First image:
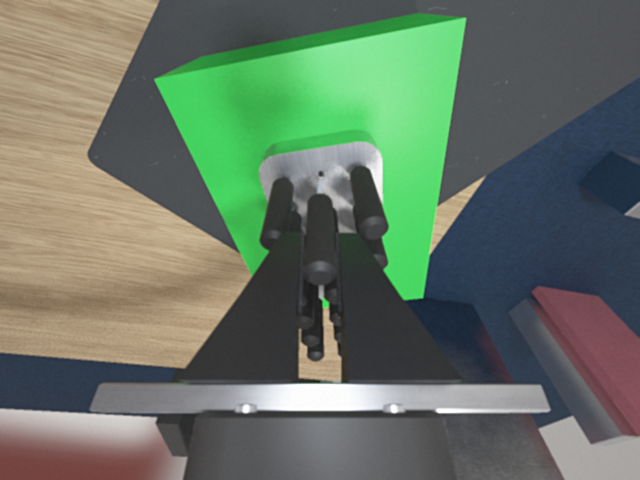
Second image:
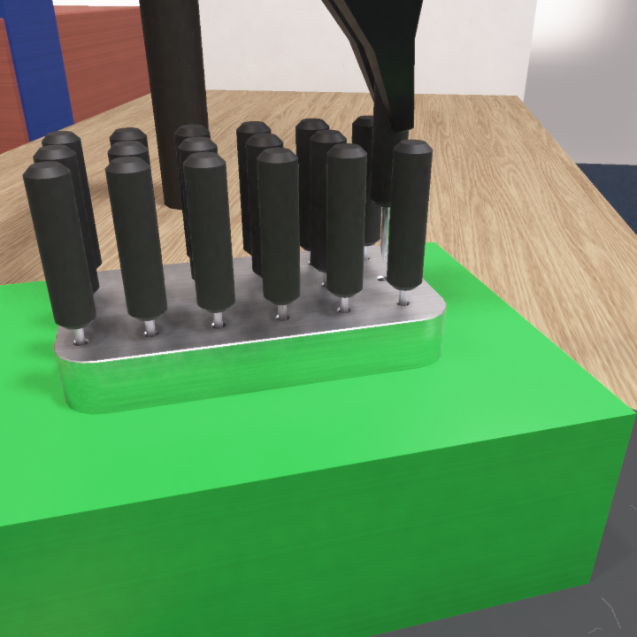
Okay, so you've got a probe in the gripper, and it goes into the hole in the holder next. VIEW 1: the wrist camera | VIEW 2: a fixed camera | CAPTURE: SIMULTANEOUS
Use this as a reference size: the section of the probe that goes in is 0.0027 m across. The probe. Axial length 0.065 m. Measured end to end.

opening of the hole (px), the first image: [321, 174]
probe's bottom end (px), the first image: [320, 180]
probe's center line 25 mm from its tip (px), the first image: [320, 208]
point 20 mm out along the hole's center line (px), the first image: [321, 195]
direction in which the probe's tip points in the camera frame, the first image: [0.00, -0.66, 0.76]
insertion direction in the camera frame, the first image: [-0.01, -0.66, 0.75]
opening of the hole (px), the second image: [382, 278]
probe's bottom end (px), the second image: [383, 260]
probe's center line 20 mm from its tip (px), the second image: [386, 203]
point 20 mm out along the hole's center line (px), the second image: [384, 223]
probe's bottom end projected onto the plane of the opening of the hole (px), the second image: [382, 277]
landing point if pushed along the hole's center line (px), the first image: [319, 173]
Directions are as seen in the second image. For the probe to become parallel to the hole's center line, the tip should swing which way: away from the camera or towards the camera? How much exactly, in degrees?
1° away
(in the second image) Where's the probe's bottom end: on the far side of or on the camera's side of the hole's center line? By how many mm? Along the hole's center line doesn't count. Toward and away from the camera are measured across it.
1 mm to the far side
